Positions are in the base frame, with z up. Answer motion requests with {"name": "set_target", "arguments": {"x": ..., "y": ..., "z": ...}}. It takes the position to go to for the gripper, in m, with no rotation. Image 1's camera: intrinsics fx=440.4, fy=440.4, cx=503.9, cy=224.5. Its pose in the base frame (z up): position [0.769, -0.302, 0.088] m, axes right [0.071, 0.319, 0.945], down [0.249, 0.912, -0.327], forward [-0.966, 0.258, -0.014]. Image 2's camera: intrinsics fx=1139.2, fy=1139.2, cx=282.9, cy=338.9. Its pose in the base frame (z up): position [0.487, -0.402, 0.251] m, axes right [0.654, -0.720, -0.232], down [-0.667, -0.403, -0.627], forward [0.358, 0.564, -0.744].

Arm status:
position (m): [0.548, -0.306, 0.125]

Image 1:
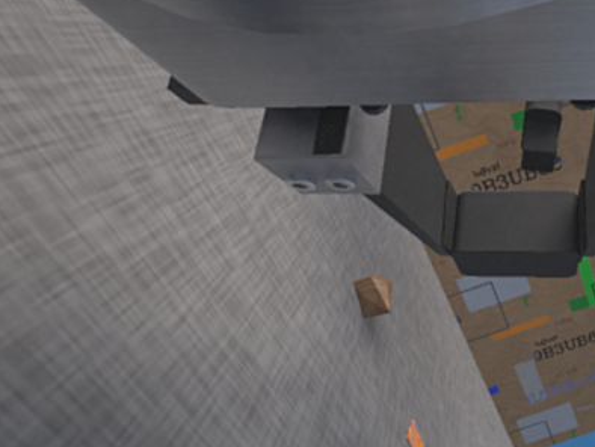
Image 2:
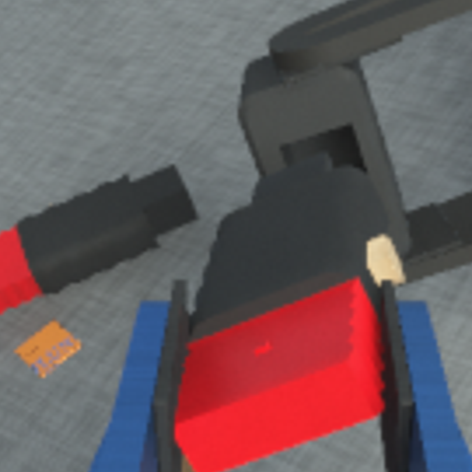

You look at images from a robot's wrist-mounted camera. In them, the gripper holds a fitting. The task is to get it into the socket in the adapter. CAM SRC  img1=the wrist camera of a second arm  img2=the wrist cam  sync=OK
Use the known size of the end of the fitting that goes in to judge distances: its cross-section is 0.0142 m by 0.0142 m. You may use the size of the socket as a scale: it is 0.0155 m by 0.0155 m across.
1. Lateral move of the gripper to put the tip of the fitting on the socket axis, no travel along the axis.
{"name": "set_target", "arguments": {"x": 0.549, "y": -0.309, "z": 0.121}}
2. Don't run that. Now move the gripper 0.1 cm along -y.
{"name": "set_target", "arguments": {"x": 0.548, "y": -0.307, "z": 0.125}}
